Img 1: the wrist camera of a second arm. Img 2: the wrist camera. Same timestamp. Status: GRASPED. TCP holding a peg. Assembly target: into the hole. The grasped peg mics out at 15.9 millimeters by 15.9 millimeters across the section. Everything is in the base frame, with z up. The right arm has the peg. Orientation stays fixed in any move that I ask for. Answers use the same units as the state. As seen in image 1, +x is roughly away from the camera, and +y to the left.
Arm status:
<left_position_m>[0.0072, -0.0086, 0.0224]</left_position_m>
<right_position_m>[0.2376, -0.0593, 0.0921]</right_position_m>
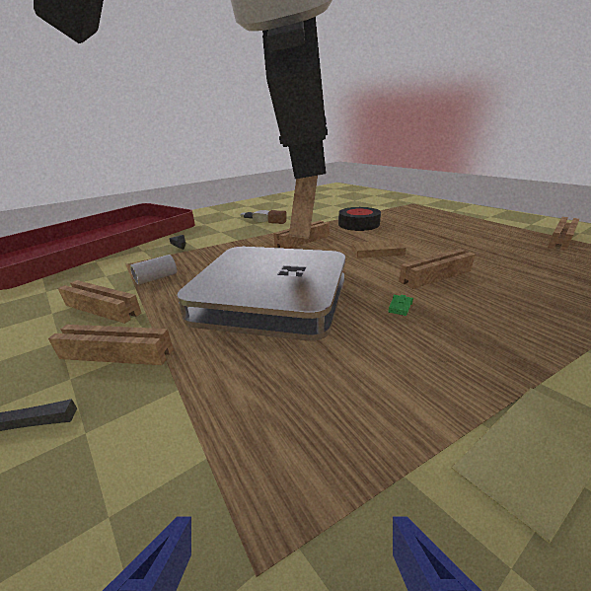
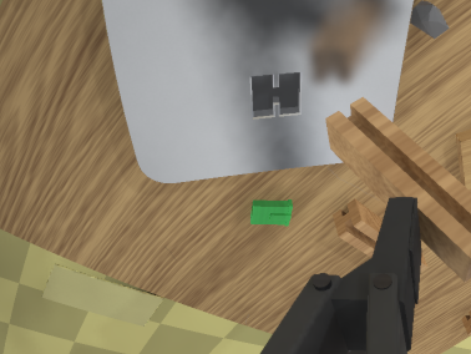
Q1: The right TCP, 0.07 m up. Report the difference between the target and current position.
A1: [0.0000, 0.0000, 0.0700]
